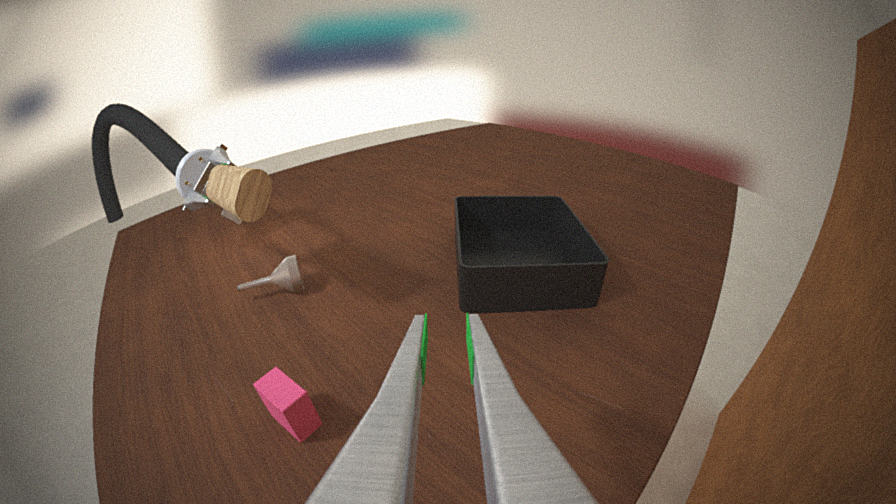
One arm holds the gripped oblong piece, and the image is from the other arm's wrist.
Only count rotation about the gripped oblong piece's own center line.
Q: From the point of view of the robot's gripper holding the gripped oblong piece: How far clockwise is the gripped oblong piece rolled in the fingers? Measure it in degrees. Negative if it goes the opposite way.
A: 15.4
